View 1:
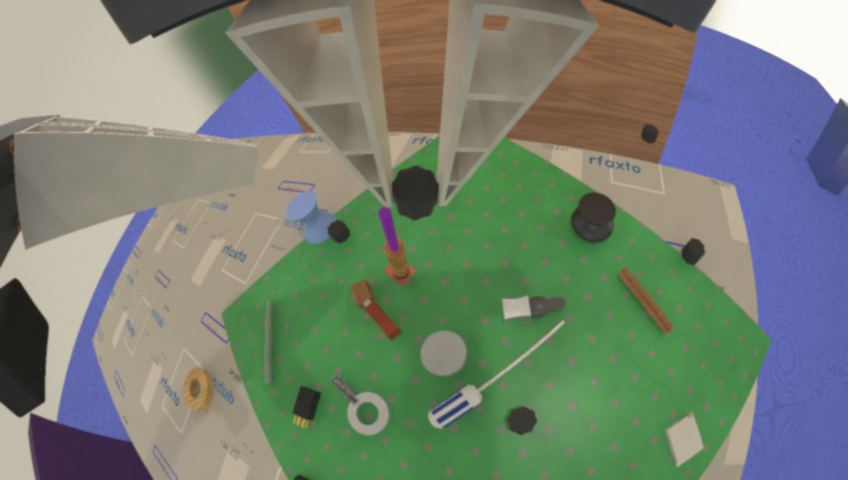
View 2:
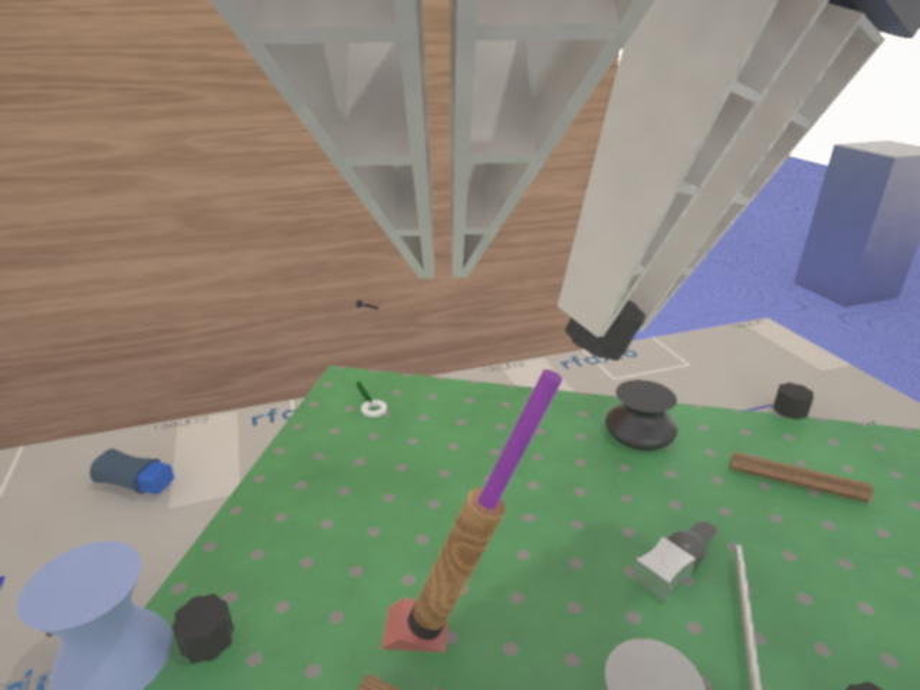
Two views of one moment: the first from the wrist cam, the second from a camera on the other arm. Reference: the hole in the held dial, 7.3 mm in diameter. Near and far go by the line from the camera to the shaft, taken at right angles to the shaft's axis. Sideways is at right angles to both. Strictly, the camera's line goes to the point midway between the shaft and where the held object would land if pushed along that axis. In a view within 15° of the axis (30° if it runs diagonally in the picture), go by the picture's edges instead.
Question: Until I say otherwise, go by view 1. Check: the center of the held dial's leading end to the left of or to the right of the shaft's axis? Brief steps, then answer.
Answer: Leading end at [415, 200], shaft at [384, 212]
Gap along the axis ≈ 10.5 mm
Pushed straight on, it lands at [415, 210]
Its miss has a component of 31.3 px to the right
Scale that way ≈ 1.94 px/mm
Offset = 31.3 / 1.94 = 16.1 mm
=> Right
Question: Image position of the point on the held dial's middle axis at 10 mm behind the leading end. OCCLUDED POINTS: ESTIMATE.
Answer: [415, 191]
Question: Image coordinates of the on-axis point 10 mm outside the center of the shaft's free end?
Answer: [382, 204]
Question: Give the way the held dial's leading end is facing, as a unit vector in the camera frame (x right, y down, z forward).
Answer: [-0.01, 0.33, 0.94]
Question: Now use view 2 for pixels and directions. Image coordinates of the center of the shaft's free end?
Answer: [552, 375]
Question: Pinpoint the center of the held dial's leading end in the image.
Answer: [593, 342]
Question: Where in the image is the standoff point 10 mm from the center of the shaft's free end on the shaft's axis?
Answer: [565, 350]
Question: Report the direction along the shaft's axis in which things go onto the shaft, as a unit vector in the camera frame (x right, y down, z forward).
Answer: [-0.34, 0.82, 0.46]
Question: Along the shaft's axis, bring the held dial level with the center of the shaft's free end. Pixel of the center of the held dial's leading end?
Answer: [580, 368]
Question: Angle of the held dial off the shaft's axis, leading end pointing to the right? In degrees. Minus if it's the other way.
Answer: 0
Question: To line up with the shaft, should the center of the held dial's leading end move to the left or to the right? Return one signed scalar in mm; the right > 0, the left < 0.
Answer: -6.7
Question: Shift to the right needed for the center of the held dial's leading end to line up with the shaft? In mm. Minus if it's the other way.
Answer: -6.7
